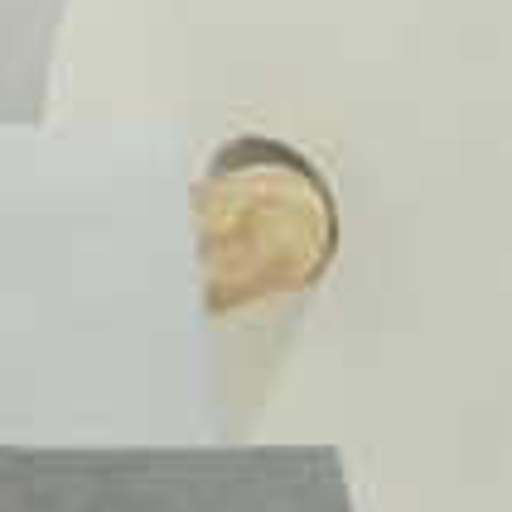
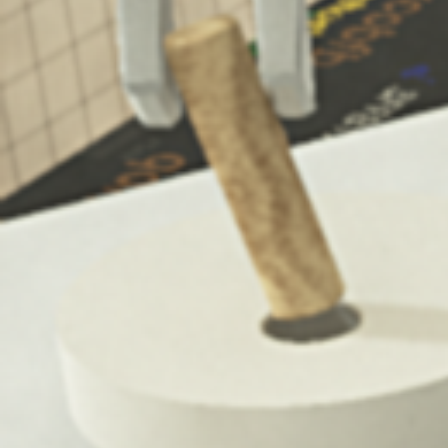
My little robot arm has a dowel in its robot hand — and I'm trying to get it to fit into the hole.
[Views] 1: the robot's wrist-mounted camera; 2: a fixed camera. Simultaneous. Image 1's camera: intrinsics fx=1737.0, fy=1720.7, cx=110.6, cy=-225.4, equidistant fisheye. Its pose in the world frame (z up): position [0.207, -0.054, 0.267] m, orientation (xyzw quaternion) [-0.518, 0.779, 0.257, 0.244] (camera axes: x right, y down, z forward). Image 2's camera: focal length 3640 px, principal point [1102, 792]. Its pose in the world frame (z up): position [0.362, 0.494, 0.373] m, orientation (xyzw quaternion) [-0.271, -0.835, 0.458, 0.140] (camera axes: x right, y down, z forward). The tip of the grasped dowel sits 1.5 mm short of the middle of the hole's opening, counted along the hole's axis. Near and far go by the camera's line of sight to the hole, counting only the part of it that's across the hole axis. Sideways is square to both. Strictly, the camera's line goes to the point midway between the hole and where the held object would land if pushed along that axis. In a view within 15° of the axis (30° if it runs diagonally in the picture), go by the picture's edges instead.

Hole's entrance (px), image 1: [267, 212]
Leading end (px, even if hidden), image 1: [275, 225]
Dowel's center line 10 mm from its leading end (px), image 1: [222, 242]
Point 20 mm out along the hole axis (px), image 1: [121, 295]
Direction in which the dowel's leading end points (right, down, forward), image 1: [0.51, 0.09, 0.86]
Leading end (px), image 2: [311, 306]
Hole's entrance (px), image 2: [312, 321]
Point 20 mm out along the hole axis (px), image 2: [293, 189]
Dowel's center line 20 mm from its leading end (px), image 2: [257, 174]
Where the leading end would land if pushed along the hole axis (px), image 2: [313, 315]
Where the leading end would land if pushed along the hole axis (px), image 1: [285, 219]
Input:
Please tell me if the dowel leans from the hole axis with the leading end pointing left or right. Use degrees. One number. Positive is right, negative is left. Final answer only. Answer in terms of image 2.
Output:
14
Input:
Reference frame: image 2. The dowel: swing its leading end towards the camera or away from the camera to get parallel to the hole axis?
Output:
Away
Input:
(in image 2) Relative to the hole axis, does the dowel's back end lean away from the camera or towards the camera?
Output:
Away
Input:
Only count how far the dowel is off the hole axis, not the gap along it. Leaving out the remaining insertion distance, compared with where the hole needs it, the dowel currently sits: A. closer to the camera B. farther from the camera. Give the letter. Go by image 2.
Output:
B
